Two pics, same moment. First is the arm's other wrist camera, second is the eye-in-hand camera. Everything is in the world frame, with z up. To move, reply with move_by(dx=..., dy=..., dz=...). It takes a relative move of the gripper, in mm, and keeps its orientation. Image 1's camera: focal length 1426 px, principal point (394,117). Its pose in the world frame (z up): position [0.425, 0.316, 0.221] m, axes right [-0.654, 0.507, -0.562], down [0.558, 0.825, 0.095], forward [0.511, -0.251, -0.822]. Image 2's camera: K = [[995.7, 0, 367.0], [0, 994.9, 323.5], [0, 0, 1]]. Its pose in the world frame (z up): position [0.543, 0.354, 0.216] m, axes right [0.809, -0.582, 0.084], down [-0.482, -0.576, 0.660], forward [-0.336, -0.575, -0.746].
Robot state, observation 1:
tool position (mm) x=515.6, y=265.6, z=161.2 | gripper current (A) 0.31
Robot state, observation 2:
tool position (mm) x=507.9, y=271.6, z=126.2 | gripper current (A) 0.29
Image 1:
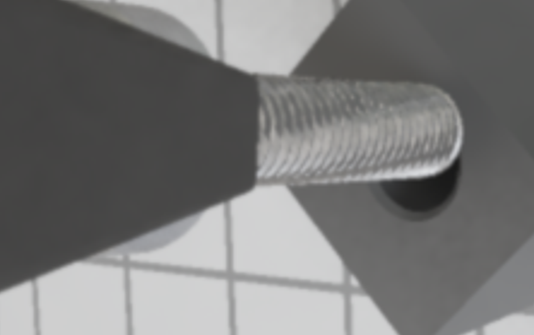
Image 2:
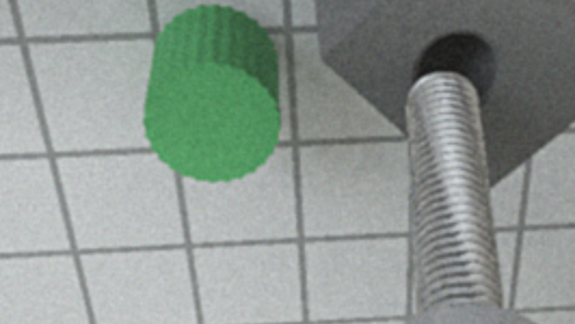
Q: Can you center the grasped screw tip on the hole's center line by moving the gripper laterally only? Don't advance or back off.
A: move_by(dx=4.6, dy=2.0, dz=0.0)
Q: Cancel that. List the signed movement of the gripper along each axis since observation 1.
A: x=-7.7, y=6.0, z=-35.0
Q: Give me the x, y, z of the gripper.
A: x=507.9, y=271.6, z=126.2
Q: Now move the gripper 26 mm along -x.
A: move_by(dx=-26.0, dy=0.0, dz=0.0)
